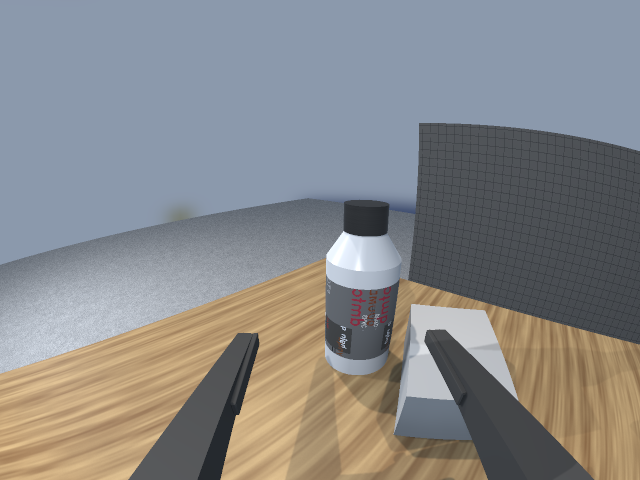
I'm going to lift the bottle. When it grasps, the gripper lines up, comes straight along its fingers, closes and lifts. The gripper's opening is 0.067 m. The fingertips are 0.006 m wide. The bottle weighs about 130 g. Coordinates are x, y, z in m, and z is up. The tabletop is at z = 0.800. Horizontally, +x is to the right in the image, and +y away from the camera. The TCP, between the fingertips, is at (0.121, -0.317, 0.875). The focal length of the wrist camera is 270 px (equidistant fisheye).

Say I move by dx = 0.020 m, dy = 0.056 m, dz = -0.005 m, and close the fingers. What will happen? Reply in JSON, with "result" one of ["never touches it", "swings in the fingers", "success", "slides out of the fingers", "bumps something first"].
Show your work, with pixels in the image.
Open fingertips: (313, 286) and (423, 284)
Their height above the table: 0.070 m
Way in: clear.
The fingers overlap it by 0.003 m from their tips.
They meet a corner or a slope.
That's too steep for friction to hold.
Answer: {"result": "slides out of the fingers"}

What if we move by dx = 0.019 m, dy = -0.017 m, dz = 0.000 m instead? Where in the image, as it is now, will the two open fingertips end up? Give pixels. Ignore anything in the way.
(305, 370) and (482, 354)

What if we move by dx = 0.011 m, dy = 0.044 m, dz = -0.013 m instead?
(296, 310) and (413, 307)

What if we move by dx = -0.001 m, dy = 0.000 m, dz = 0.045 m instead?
(244, 228) and (441, 229)

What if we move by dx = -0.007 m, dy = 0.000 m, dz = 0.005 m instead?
(241, 326) and (412, 325)

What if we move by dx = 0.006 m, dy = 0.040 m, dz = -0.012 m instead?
(285, 311) and (407, 309)

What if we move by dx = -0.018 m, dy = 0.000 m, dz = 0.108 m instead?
(197, 48) and (398, 41)

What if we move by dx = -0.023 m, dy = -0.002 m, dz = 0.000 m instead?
(203, 337) and (371, 342)

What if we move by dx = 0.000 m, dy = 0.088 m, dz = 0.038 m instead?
(283, 205) and (385, 205)
